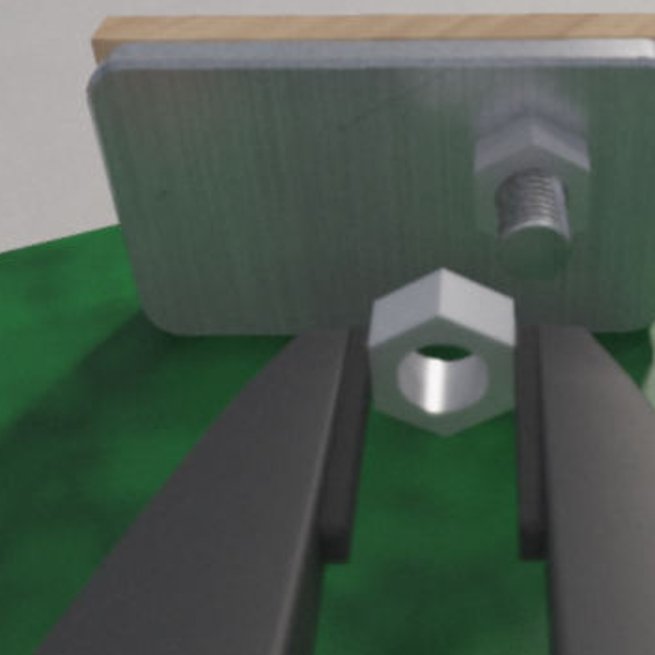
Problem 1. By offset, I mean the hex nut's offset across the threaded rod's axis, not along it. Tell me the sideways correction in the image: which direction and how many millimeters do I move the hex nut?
Right, 9 mm
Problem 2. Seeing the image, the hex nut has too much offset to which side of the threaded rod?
The left
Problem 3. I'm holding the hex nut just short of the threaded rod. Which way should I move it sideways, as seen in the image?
Right.
